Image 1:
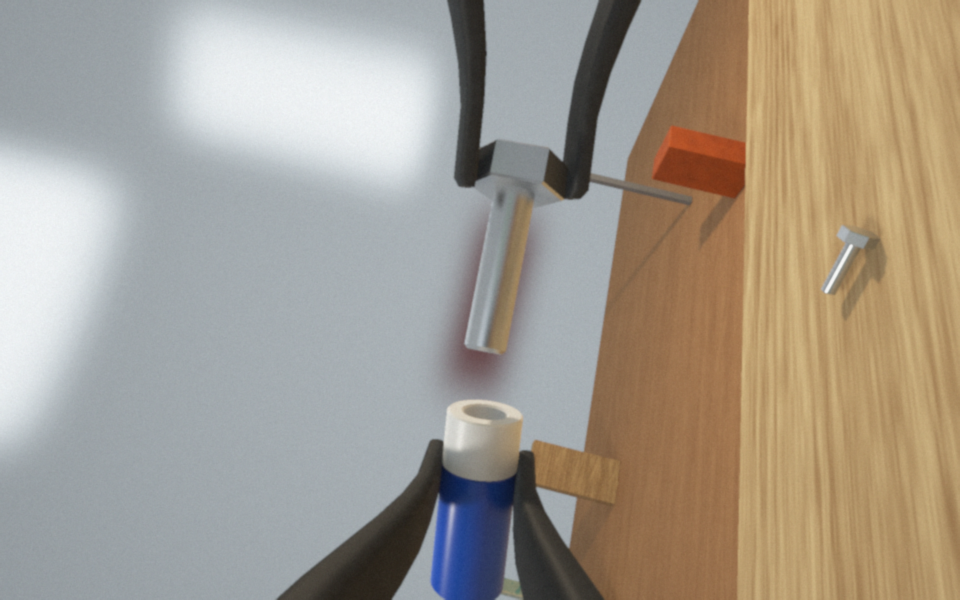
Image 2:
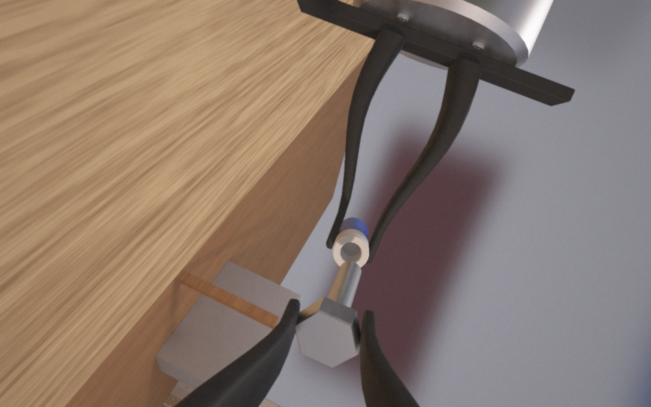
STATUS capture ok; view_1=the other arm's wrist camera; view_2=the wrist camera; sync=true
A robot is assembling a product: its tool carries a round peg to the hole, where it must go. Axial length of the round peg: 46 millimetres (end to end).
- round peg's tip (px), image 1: x=484, y=351
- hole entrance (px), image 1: x=485, y=411
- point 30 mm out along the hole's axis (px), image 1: x=499, y=278
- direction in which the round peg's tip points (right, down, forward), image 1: [-0.19, 0.98, -0.11]
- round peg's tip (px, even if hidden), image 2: x=350, y=269
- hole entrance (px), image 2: x=350, y=252
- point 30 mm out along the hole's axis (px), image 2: x=348, y=274
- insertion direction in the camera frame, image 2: [0.09, -0.16, 0.98]
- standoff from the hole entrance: 12.8 mm
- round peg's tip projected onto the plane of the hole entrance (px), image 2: x=351, y=260
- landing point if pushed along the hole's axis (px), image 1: x=478, y=405
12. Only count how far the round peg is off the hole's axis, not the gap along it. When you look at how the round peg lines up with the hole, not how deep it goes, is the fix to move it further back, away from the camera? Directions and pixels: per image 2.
No
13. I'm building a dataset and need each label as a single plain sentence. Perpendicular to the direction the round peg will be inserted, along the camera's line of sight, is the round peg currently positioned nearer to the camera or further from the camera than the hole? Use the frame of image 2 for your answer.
It is positioned further from the camera.
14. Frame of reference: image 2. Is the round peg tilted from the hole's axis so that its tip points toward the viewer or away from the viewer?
toward
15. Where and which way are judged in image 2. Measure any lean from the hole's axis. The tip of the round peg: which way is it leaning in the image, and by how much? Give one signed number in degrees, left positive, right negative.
-8°
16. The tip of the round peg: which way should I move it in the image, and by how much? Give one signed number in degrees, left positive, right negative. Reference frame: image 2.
8°
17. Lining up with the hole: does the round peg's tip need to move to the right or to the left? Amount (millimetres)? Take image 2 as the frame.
0.7 mm left
